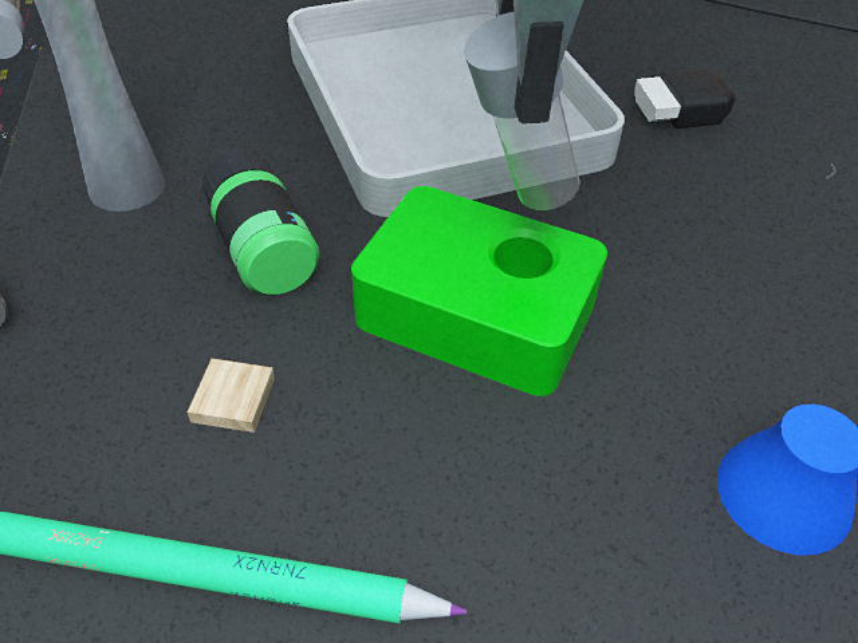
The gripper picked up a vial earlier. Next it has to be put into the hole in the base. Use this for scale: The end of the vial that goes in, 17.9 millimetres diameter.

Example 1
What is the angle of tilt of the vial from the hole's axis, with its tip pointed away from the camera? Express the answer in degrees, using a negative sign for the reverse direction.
9.2
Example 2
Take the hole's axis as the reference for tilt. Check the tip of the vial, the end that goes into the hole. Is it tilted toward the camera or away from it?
Away from it
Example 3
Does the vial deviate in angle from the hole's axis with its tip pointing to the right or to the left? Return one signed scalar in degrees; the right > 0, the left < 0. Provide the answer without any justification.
17.6
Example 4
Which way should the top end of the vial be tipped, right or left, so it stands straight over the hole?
It should be tipped right.
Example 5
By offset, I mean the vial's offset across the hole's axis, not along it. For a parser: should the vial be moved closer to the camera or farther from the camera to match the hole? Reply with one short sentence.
It should be moved closer to the camera.
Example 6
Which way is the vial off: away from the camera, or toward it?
away
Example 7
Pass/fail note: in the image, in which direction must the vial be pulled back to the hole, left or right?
Left
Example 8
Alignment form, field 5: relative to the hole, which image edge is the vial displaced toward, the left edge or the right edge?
Right edge
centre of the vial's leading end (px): [549, 189]
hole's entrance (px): [524, 252]
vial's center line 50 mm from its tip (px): [509, 45]
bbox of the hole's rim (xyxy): [494, 232, 553, 273]
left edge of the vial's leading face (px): [521, 191]
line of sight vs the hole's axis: 47.0°
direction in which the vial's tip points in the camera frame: [0.31, 0.56, 0.77]
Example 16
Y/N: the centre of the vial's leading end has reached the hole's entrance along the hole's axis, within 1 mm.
no
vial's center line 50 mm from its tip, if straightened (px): [576, 25]
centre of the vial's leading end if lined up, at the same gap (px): [533, 191]
